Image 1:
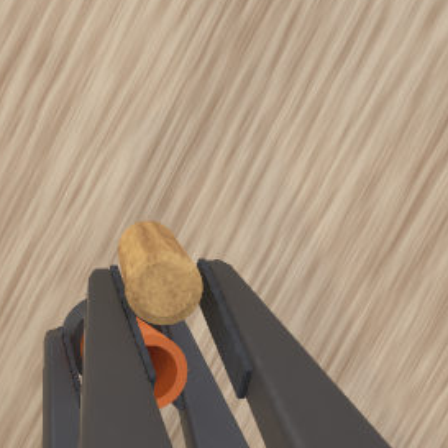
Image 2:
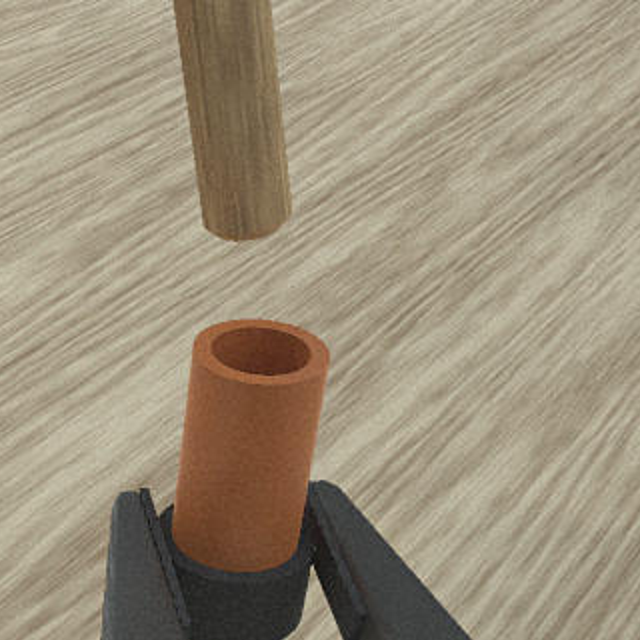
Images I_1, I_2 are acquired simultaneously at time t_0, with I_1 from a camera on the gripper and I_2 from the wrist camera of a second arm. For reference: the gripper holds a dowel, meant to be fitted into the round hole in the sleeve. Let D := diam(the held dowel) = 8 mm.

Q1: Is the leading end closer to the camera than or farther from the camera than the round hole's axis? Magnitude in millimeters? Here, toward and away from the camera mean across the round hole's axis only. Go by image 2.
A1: farther, 18 mm

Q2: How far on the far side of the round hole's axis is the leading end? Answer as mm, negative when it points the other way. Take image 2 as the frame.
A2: 18

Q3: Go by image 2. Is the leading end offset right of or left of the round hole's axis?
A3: left

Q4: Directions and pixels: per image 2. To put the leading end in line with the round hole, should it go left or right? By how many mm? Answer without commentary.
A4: right, 3 mm

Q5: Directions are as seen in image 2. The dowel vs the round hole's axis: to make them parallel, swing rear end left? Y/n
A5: no

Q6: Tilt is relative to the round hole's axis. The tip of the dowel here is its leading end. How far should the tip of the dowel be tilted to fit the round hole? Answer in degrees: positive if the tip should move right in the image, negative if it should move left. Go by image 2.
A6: -13°

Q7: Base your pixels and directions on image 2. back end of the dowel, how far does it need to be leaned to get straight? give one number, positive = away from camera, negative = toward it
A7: -2°

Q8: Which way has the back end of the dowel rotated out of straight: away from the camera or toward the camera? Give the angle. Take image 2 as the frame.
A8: Away from the camera, 2°
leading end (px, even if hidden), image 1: [147, 248]
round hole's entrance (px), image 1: [148, 373]
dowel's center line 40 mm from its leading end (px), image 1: [161, 281]
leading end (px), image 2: [248, 228]
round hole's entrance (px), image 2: [261, 350]
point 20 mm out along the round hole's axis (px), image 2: [294, 121]
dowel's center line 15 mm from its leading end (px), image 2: [229, 67]
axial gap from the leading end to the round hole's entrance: 3 mm
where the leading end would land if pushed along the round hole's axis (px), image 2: [245, 253]
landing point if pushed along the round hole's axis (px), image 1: [142, 246]

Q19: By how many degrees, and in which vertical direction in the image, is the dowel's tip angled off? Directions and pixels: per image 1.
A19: 2° down

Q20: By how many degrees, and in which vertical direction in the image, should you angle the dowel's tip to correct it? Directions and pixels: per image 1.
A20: 2° up
